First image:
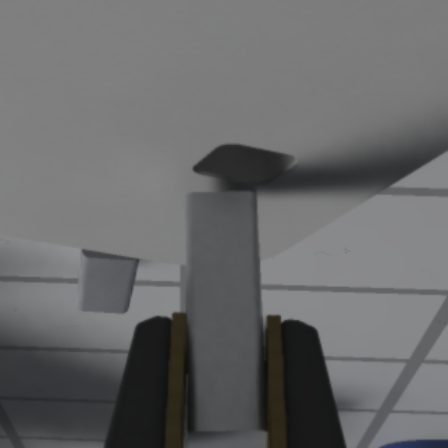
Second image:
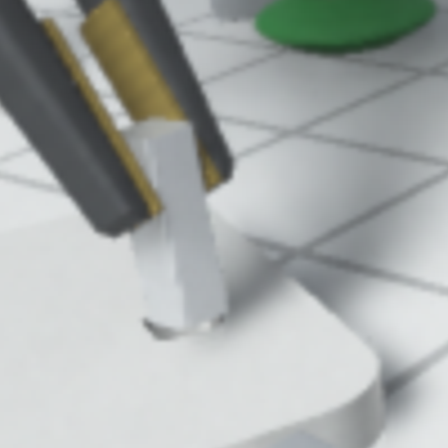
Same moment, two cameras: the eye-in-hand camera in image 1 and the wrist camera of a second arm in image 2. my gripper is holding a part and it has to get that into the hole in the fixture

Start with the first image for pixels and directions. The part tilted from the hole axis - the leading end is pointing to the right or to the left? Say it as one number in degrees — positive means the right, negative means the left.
-2
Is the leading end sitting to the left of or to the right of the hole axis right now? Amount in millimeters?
3 mm left
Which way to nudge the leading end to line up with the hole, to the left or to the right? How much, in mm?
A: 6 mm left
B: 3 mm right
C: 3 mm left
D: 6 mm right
B
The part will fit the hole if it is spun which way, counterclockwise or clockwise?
clockwise
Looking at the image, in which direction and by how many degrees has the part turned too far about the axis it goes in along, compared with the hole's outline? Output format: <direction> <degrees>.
counterclockwise 25
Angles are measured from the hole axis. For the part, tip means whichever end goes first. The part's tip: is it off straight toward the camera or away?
Away, by 3°.
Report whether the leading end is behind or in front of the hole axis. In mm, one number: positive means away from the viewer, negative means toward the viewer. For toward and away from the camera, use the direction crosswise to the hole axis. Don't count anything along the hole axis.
5
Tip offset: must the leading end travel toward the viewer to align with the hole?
Yes
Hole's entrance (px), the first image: (244, 165)
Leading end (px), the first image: (220, 206)
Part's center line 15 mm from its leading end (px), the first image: (224, 332)
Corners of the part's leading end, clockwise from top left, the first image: (184, 192), (257, 191), (255, 220), (185, 221)
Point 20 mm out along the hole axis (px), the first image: (244, 339)
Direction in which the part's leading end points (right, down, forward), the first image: [0.00, -0.82, 0.57]
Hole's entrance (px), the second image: (182, 320)
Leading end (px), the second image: (189, 315)
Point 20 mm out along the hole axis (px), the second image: (154, 189)
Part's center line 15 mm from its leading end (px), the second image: (167, 212)
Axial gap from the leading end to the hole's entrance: 3 mm
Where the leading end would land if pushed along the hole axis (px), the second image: (193, 335)
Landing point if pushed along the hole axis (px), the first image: (220, 181)
